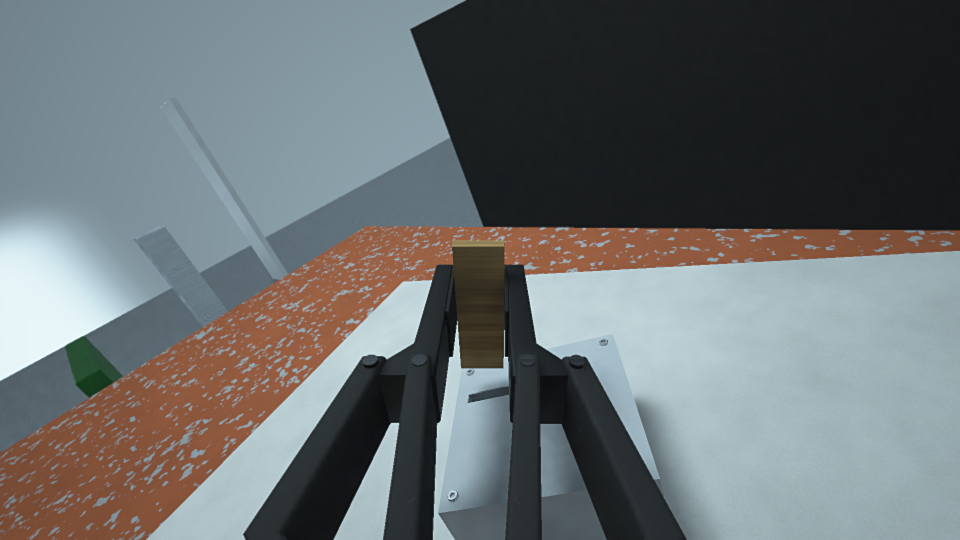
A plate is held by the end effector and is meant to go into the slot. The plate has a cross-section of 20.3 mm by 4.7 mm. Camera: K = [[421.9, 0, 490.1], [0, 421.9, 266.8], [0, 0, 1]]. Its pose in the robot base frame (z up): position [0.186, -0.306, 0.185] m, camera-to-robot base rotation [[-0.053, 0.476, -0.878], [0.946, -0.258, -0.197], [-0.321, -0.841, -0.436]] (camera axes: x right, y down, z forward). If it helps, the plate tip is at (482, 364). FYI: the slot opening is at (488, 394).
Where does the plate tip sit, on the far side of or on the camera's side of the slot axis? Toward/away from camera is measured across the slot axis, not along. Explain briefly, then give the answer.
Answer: Leading end at (482, 364), slot at (488, 394)
Gap along the axis ≈ 13.2 mm
Pushed straight in, it lands at (491, 384)
Its miss has a component of 7.4 px away from the camera
Scale that way ≈ 1.38 px/mm
Offset = 7.4 / 1.38 = 5.4 mm
So: far side

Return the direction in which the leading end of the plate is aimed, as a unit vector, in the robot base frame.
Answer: [-0.10, -0.31, -0.94]

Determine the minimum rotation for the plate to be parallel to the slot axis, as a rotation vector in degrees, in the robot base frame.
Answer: [18, -6, 0]

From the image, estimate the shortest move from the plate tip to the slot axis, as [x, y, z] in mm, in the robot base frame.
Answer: [6.1, -0.9, 0.0]

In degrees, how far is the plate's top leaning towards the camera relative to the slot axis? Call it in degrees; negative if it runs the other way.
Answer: 12

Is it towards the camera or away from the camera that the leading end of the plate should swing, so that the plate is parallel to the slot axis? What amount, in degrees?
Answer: 12° towards

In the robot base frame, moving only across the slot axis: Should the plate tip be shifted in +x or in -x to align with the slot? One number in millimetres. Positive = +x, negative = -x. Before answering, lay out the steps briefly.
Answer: Move right ≈ -2.9 mm, along [-0.35, 0.94, 0.00]
Move away from the camera ≈ -5.4 mm, along [-0.94, -0.35, 0.00]
x: -2.9 × -0.35 + -5.4 × -0.94 = 6.1 mm
So: 6.1

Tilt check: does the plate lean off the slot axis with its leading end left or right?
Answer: left

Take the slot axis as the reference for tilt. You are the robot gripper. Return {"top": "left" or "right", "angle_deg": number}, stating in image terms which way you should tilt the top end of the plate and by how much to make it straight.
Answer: {"top": "left", "angle_deg": 15}
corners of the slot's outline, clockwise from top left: (469, 394), (509, 385), (509, 393), (467, 402)
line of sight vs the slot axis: 49°
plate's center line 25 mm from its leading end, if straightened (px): (464, 324)
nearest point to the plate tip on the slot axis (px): (479, 374)
